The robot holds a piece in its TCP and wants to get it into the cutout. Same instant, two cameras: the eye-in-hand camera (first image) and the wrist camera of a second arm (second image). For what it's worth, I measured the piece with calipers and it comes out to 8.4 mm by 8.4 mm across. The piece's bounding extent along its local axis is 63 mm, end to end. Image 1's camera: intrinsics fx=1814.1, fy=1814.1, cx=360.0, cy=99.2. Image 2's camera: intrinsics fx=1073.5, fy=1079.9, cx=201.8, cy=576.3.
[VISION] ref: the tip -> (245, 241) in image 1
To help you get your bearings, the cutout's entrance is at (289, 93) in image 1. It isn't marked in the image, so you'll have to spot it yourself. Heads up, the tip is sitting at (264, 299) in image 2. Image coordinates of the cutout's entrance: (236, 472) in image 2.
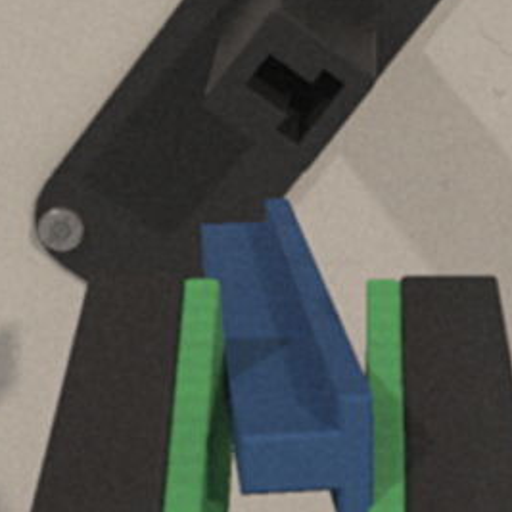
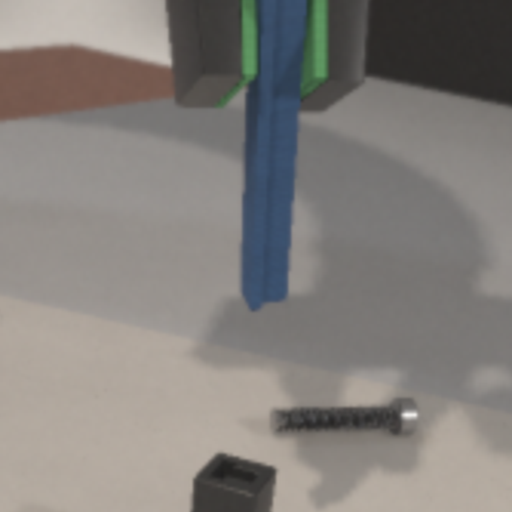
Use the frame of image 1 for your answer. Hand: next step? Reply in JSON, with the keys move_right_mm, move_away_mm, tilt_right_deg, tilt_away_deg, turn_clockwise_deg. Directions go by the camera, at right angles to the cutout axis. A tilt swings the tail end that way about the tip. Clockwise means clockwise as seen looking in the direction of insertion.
{"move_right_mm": 2.4, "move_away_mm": -2.9, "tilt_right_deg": -6, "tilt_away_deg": 11, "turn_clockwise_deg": 37}

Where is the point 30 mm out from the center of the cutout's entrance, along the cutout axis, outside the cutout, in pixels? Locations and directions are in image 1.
(278, 184)

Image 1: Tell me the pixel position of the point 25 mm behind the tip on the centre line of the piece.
(263, 307)

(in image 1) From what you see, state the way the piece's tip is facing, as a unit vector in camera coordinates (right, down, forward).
[-0.12, -0.14, 0.98]

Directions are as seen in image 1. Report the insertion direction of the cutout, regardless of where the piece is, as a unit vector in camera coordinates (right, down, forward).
[0.00, -0.31, 0.95]

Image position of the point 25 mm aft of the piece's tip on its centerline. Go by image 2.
(270, 181)

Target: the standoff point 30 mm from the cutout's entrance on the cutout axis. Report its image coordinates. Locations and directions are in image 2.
(250, 344)

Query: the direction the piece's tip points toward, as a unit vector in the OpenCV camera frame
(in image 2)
[0.00, 0.70, 0.71]

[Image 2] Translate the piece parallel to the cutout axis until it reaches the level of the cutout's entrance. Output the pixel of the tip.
(245, 466)

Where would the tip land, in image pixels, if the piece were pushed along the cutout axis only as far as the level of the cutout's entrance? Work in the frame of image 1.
(265, 113)
